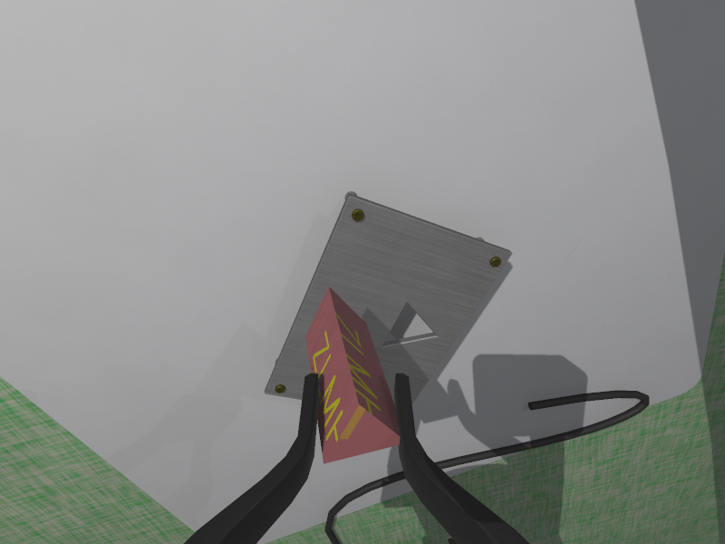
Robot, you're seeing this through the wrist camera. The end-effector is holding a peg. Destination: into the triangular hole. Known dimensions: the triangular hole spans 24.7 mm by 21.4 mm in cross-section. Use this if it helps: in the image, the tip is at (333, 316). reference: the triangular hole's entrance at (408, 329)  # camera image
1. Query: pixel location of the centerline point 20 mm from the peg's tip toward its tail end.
(344, 359)

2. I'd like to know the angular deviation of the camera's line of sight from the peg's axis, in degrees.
39.1

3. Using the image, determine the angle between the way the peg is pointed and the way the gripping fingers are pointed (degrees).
13.4

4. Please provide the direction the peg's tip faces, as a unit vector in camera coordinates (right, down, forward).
[-0.20, -0.51, 0.84]

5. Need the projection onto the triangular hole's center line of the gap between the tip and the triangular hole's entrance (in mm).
26.7

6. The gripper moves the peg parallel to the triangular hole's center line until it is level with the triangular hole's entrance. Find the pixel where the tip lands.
(326, 273)

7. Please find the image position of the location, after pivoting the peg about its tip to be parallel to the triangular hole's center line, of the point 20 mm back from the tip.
(341, 359)

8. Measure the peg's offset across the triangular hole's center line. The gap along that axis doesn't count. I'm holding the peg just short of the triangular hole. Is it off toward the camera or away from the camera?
It's off toward the camera.

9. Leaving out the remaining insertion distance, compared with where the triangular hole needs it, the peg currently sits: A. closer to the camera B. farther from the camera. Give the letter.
A

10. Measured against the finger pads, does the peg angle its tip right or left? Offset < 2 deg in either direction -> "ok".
left

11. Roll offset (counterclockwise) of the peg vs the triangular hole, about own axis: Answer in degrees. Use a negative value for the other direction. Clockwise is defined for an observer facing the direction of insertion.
-0.8

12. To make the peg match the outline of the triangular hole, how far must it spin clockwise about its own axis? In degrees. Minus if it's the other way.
-0.8

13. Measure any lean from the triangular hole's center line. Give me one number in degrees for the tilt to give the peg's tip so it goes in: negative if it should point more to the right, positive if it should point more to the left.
-2.5°

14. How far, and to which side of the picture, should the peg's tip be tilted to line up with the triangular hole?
2.5° to the right

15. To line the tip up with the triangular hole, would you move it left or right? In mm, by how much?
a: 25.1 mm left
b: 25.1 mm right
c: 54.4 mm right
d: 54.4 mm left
b

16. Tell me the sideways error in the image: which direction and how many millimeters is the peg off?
Left, 25.1 mm
